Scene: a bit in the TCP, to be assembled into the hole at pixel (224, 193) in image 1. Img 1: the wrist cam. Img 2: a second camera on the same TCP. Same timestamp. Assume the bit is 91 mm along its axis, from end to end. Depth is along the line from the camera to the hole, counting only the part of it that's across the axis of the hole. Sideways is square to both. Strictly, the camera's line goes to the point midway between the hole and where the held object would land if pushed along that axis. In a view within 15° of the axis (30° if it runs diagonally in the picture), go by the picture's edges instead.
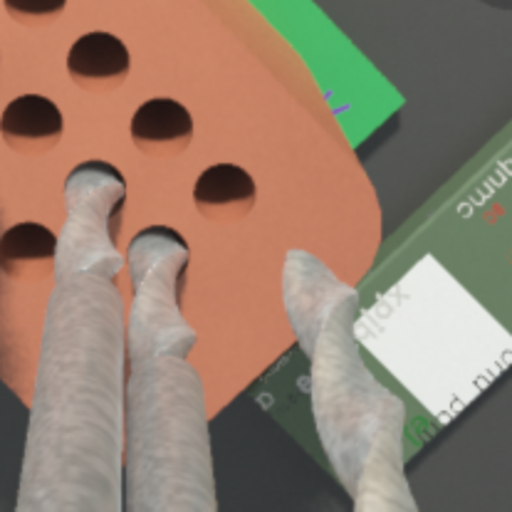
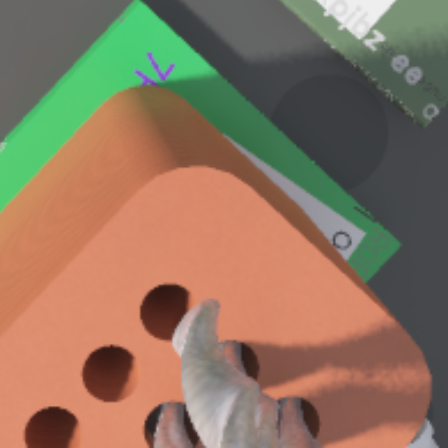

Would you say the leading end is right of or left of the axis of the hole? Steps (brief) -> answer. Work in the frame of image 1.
Leading end at [313, 275], hole at [224, 193]
Gap along the axis ≈ 19.9 mm
Pushed straight in, it lands at [286, 196]
Its miss has a component of 58.7 px right
Scale that way ≈ 8.33 px/mm
Offset = 58.7 / 8.33 = 7.0 mm
So: right
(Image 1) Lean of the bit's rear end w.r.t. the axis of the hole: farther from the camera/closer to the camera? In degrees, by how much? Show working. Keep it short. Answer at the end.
Leading end at [313, 275]
30 mm back along its center line: [376, 462]
If it were straight, that would be at [378, 467]
The difference has a component of 4.9 px closer to the camera
At about 12.86 px/mm, that's 4.9 / 12.86 = 0.4 mm
Its rear end leans asin(0.4 / 30) = 1° that way, so its leading end points farther from the camera
So: 1° closer
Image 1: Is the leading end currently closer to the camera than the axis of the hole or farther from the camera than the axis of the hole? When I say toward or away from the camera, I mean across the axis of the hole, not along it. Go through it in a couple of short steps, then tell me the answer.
Image 1: leading end at [313, 275], hole at [224, 193]
Image 2: leading end at [196, 325], hole at [169, 312]
Let g be the gap along the axis, d the offset away from image 1's camera, and s the offset to the right in image 1
s ≈ 7.1 mm
In image 1 it looks 9.4 mm out along the axis: 0.39 g + 0.92 d - 0.06 s = 9.4
In image 2 it looks 2.3 mm across the axis (right is positive): 1.0 d + 0.01 s = 2.3
Solving: g = 19.9 mm, d = 2.2 mm
So: farther
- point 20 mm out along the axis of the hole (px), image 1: [241, 273]
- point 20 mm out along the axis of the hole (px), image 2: [197, 391]
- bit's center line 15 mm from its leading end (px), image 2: [223, 396]
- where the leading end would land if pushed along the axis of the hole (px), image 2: [168, 255]
